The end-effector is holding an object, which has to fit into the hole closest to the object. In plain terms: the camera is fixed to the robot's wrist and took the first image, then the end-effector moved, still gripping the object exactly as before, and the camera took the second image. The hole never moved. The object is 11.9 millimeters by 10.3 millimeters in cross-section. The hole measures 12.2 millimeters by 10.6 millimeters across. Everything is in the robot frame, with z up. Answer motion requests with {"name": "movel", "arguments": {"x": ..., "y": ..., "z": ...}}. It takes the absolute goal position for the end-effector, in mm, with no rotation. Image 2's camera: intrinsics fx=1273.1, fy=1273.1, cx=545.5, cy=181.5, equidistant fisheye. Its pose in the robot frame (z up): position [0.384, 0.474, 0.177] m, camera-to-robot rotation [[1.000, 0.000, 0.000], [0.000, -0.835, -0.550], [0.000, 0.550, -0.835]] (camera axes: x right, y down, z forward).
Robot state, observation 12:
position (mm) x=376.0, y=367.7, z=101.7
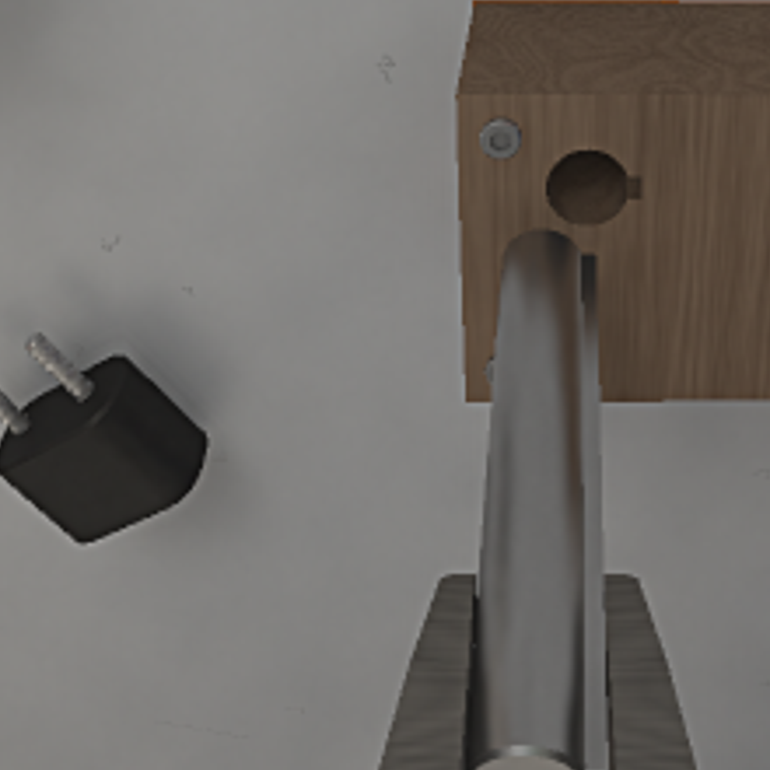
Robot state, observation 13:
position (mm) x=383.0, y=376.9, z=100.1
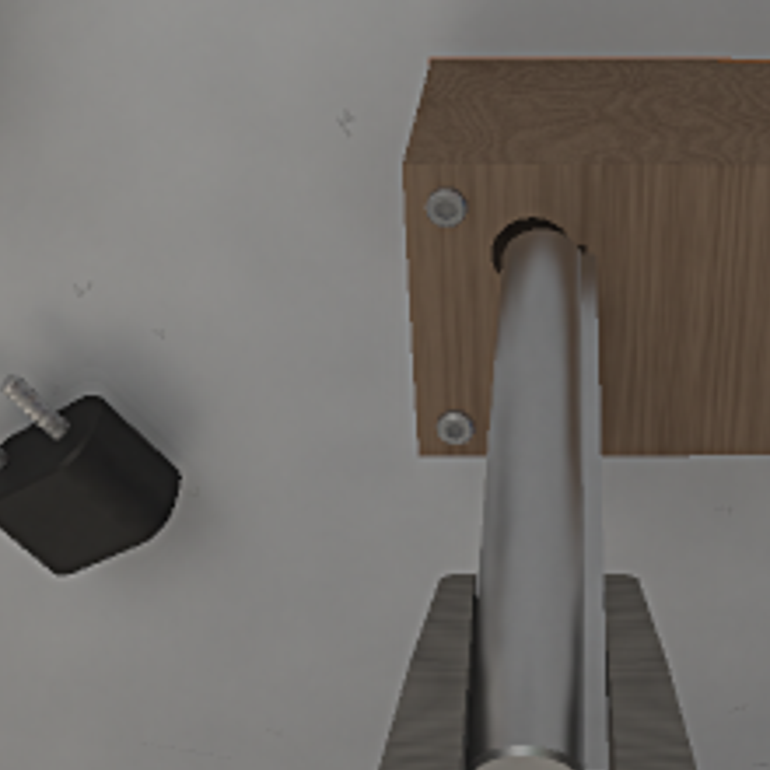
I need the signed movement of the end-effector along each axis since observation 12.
x=7.0, y=9.2, z=-1.6

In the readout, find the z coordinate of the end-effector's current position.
100.1 mm

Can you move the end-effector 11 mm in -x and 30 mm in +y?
{"name": "movel", "arguments": {"x": 372.0, "y": 406.9, "z": 100.1}}
